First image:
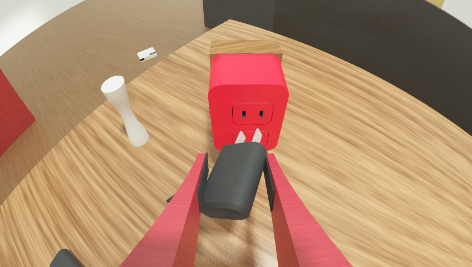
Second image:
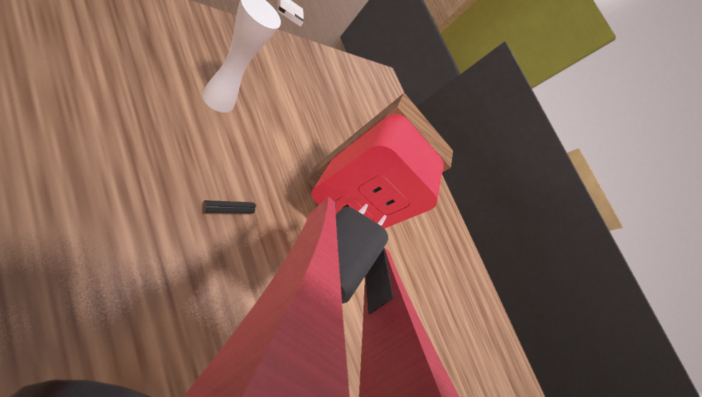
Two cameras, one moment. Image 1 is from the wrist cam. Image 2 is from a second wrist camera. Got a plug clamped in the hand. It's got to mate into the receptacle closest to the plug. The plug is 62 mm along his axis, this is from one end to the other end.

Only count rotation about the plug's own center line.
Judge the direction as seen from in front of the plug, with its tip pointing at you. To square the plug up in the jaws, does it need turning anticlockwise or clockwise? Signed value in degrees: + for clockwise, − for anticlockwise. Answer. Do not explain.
-27.4
